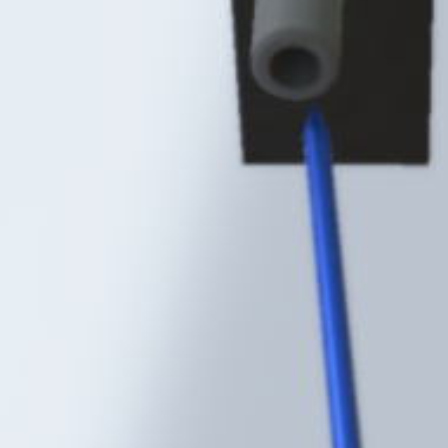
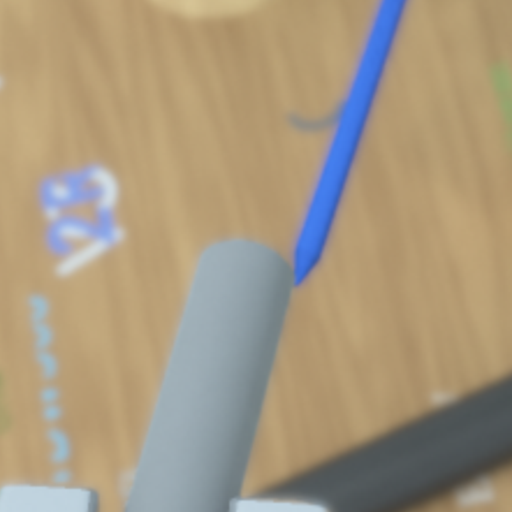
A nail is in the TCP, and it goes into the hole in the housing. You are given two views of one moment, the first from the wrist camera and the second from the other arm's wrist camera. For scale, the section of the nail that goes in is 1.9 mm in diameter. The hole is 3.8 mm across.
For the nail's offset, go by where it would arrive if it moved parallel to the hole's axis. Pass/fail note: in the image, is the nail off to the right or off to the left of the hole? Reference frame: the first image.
Off to the right

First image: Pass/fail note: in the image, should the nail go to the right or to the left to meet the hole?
To the left

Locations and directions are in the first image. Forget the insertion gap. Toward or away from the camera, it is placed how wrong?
Too far away from the camera

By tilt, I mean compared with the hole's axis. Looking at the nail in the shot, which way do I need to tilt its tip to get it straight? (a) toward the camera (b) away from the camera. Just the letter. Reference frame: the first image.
b

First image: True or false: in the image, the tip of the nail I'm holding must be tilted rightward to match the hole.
True

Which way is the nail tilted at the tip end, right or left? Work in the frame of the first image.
Left

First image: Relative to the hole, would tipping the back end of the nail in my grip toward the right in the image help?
No
